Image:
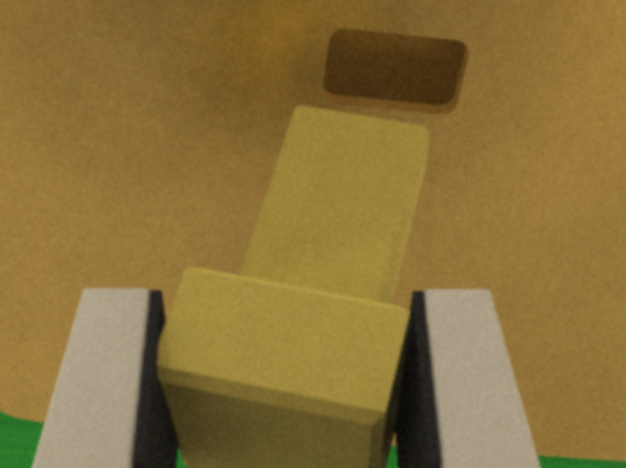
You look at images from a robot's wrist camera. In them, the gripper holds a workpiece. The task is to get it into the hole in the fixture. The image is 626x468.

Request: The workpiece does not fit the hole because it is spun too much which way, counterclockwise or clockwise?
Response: counterclockwise

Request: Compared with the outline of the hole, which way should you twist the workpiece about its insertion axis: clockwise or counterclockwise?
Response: Twist it clockwise.

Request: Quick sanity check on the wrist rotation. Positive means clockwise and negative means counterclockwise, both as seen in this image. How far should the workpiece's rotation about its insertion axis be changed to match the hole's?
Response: 6°

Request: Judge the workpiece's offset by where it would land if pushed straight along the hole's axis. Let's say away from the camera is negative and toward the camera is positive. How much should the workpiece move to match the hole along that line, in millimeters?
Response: +2 mm

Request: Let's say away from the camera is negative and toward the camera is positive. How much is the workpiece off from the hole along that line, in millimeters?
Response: -2 mm

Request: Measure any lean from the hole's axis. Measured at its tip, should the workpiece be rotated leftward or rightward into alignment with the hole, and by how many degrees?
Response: Leftward, 20°

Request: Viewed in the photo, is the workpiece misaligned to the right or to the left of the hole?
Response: Left

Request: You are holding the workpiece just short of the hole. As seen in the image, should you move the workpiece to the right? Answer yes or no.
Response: Yes

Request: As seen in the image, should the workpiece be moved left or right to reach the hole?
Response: Right

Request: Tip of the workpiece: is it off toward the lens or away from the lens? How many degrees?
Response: Toward the lens, 18°
